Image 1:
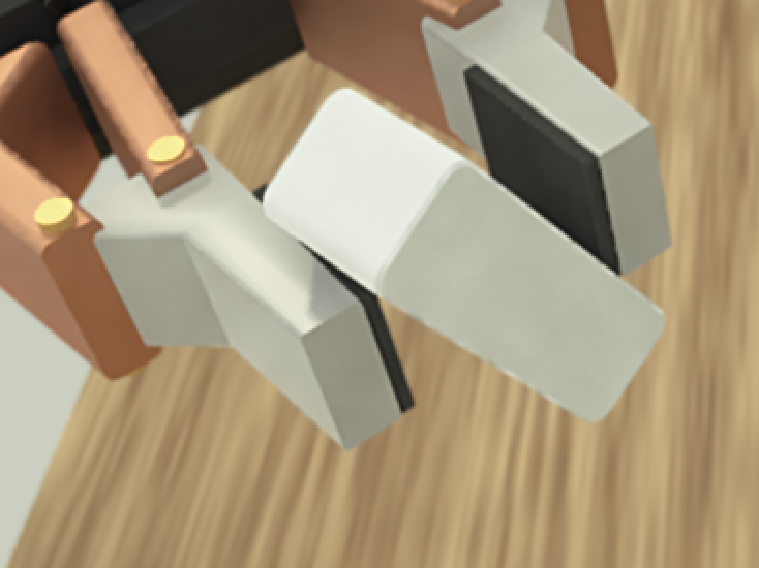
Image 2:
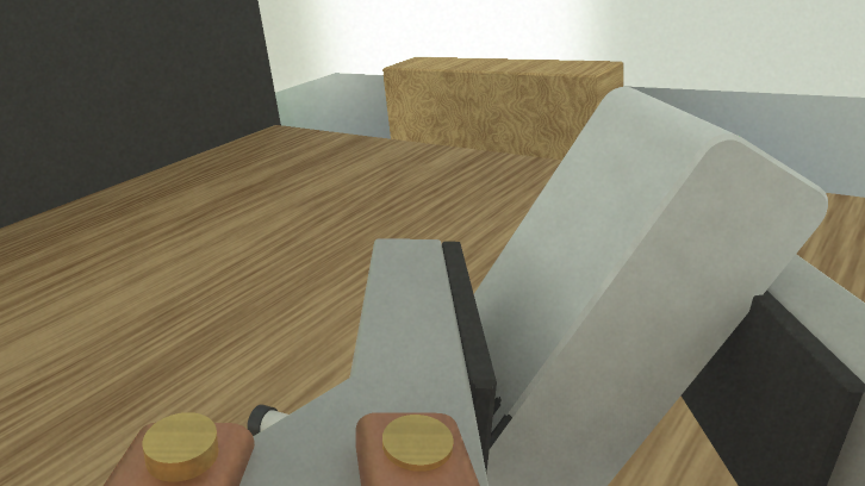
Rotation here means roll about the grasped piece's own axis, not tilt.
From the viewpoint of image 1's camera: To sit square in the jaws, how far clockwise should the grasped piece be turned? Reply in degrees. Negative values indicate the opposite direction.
28
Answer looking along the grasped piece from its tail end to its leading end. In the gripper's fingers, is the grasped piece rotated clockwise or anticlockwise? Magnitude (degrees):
28 degrees clockwise
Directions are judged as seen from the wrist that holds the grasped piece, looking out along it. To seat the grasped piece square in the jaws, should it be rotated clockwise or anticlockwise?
Anticlockwise
